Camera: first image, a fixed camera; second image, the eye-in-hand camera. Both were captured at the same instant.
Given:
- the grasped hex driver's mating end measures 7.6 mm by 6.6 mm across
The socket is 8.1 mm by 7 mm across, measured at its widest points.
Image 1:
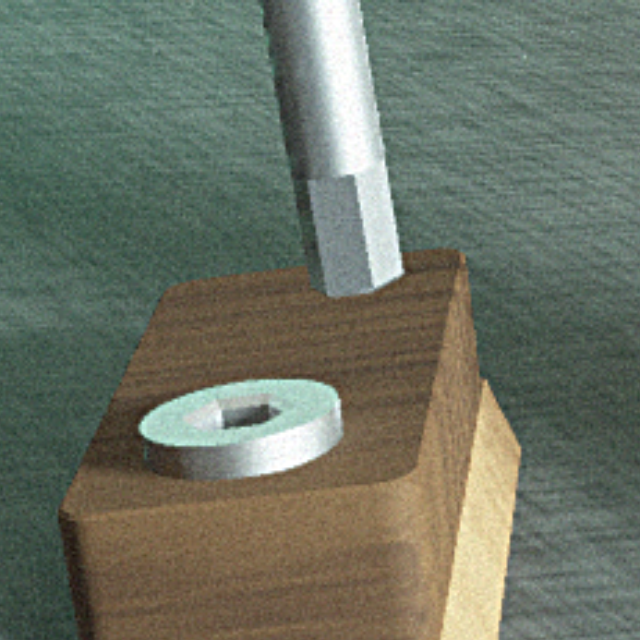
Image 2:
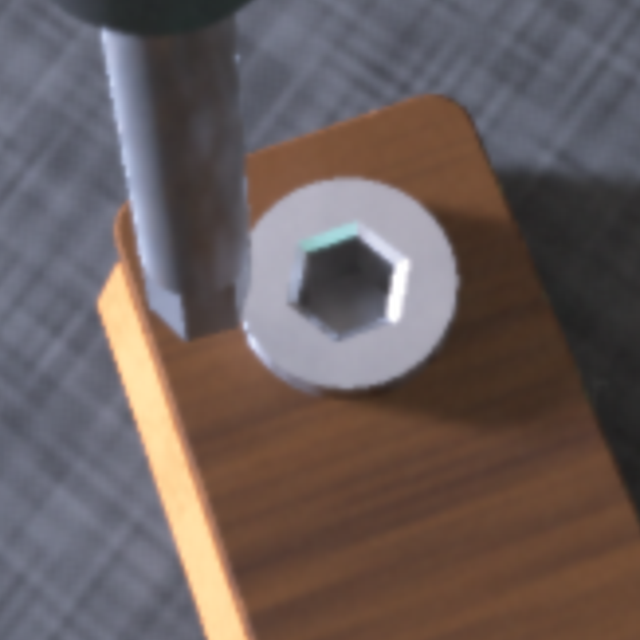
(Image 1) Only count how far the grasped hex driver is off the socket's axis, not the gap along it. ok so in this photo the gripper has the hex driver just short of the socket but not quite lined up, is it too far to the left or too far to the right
too far to the right
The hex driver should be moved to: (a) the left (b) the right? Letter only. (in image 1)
a
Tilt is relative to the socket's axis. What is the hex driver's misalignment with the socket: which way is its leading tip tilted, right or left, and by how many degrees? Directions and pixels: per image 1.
Right, 2 degrees
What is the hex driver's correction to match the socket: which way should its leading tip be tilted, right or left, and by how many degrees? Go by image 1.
Left, 2 degrees
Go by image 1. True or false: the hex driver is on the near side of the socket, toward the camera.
True
